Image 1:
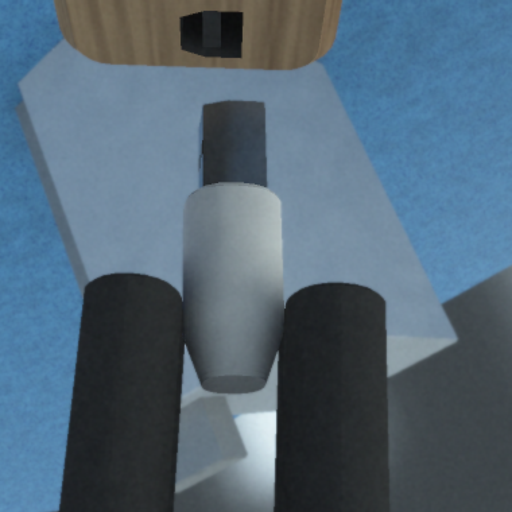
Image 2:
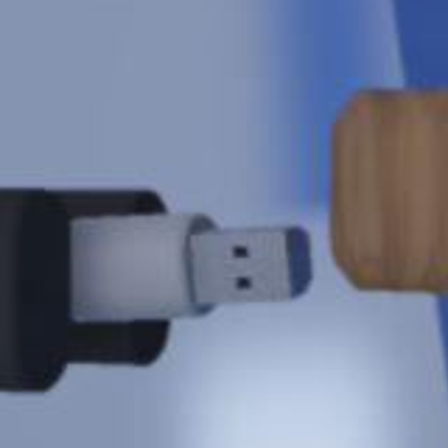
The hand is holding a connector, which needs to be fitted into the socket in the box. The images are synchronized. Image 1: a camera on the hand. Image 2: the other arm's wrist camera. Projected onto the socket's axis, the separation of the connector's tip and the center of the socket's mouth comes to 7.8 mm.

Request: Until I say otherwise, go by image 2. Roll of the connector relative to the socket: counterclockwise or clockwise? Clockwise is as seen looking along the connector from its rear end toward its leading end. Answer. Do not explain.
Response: Clockwise

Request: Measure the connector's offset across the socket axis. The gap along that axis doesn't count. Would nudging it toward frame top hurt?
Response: No

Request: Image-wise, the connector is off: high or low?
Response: Low

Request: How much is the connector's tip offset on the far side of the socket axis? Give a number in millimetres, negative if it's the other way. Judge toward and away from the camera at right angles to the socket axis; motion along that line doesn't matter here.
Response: -2.5

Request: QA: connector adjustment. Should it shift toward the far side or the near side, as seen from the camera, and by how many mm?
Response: Far side, 2.5 mm

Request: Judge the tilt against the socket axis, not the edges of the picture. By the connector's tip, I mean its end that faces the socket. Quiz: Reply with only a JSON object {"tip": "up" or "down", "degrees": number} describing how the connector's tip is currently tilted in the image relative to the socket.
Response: {"tip": "up", "degrees": 4}

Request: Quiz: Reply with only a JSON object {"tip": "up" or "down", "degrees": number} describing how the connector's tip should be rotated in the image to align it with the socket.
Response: {"tip": "down", "degrees": 4}

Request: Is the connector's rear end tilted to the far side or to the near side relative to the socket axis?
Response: Near side
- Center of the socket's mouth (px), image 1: [211, 34]
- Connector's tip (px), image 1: [230, 117]
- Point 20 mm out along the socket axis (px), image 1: [201, 177]
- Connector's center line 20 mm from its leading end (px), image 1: [232, 267]
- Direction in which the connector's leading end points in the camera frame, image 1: [0.00, -0.94, 0.33]
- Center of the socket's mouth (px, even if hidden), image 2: [373, 211]
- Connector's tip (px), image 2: [301, 260]
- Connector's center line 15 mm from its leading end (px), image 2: [181, 265]
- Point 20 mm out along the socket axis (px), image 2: [217, 209]
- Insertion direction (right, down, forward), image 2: [0.94, 0.00, -0.33]
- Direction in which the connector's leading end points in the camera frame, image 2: [0.96, -0.06, -0.27]
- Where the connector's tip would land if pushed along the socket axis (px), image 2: [364, 262]
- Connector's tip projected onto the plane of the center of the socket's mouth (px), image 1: [233, 66]
